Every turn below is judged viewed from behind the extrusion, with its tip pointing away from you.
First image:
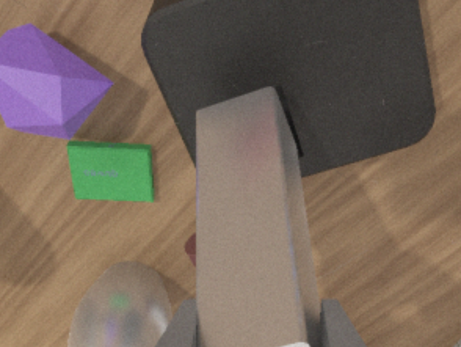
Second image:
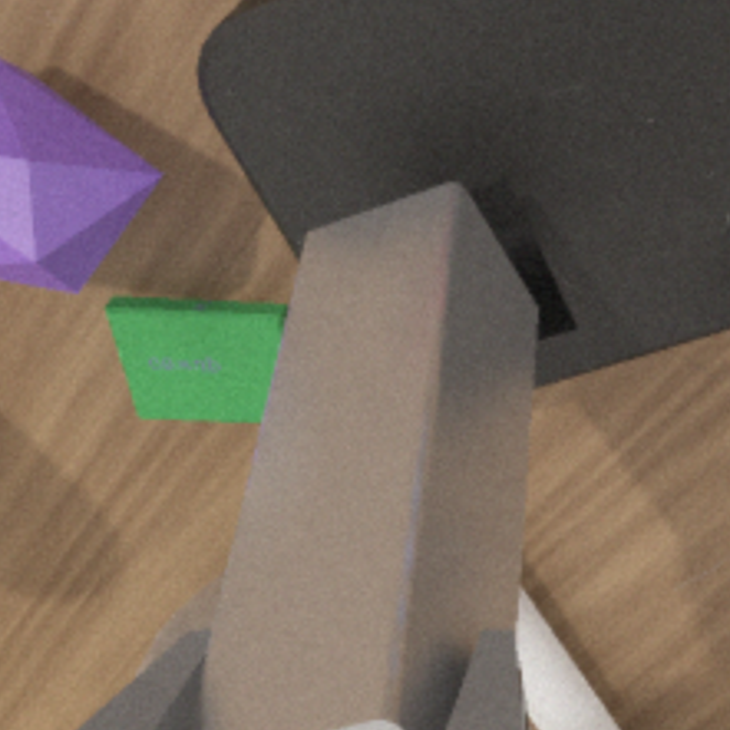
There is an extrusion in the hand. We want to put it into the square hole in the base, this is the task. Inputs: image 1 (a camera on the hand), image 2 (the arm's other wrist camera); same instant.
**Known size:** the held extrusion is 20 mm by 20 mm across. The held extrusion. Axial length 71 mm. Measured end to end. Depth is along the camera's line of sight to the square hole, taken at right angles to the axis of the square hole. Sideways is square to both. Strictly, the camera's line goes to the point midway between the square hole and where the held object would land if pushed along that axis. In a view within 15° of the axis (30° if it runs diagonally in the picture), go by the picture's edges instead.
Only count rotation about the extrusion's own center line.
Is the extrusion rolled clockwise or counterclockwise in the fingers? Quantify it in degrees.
counterclockwise, 19°
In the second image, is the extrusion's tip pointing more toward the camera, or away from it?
away
